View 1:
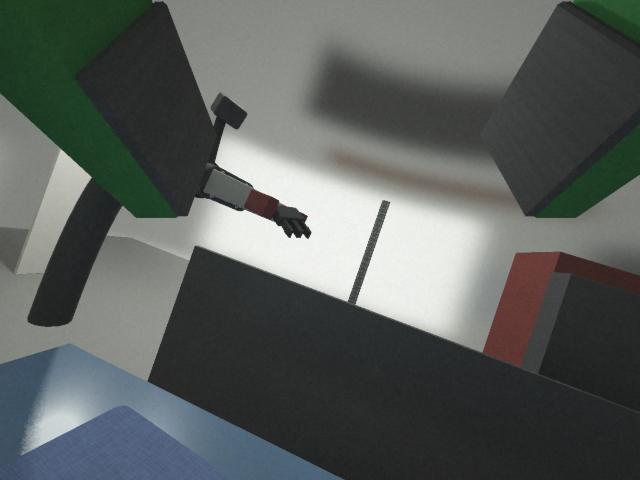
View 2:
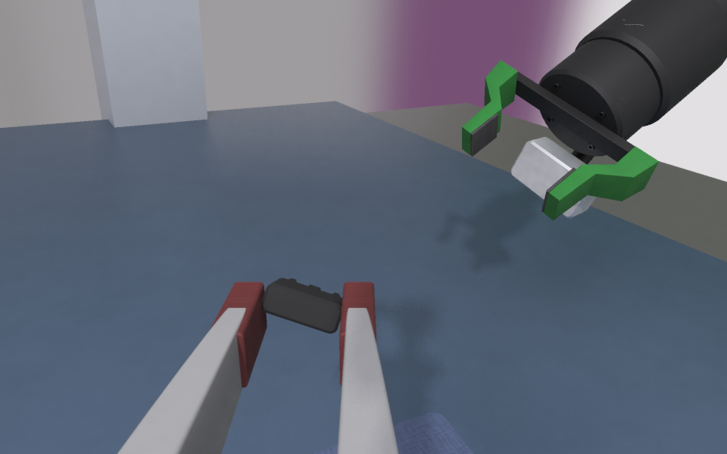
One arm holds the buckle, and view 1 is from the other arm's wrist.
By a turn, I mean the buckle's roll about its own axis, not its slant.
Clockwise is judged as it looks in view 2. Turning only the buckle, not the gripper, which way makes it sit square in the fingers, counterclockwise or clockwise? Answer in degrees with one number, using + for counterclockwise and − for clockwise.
+18
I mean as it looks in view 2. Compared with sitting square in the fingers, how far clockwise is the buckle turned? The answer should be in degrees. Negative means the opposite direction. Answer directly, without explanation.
+18
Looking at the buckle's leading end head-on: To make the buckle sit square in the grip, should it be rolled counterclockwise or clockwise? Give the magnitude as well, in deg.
18° clockwise
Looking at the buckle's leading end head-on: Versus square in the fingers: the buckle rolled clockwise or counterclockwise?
counterclockwise
